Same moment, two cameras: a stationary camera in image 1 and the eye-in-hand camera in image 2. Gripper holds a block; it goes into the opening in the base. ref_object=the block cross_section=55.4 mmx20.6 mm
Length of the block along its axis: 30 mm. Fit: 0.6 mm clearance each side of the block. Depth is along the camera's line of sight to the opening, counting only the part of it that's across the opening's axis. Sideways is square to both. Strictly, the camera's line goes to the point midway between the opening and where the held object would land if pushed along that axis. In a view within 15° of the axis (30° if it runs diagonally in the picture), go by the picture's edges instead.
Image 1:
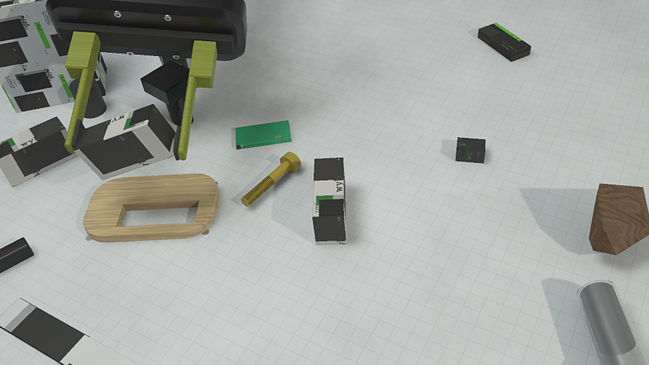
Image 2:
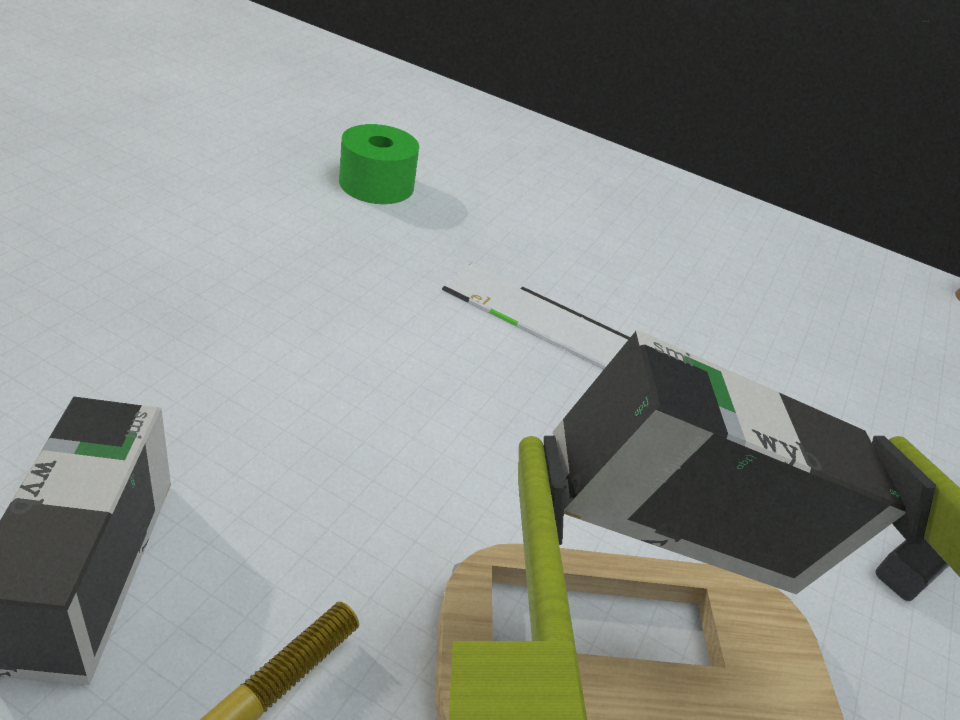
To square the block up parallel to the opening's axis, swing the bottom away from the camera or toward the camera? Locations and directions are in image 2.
Away
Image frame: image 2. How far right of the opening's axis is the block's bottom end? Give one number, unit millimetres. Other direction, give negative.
3.1
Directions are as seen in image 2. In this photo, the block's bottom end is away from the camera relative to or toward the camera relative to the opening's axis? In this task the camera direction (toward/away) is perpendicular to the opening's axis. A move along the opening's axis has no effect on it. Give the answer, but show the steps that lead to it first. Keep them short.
Image 2: bottom at (672, 515), opening at (605, 615)
Image 1: bottom at (140, 158), opening at (158, 213)
Let g be the gap along the axis, d the offset away from image 2's camera, and s the offset to the right in image 2
s ≈ 3.1 mm
In image 2 it looks 23.7 mm out along the axis: 0.59 g + 0.81 d - 0.01 s = 23.7
In image 1 it looks 38.2 mm out along the axis: 0.72 g - 0.39 d + 0.57 s = 38.2
Solving: g = 47.7 mm, d = -5.4 mm
Answer: Toward
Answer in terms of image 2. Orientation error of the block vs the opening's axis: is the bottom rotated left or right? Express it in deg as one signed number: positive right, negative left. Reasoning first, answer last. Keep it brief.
Bottom at (672, 515)
30 mm back along its center line: (773, 420)
If it were straight, that would be at (727, 409)
The difference has a component of 46.7 px right
At about 5.91 px/mm, that's 46.7 / 5.91 = 7.9 mm
Its tail end leans asin(7.9 / 30) = 15° that way, so its bottom points left
Answer: -15
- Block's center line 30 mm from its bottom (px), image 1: (113, 126)
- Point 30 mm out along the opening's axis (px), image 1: (146, 183)
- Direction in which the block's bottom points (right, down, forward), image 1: [0.39, 0.65, 0.66]
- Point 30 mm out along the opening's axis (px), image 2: (642, 541)
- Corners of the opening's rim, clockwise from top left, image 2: (492, 565), (706, 588), (725, 667), (492, 645)
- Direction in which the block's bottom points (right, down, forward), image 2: [-0.47, 0.68, 0.57]
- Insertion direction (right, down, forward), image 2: [-0.17, 0.75, 0.64]
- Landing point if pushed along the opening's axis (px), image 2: (608, 638)
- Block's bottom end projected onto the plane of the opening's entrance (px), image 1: (159, 206)
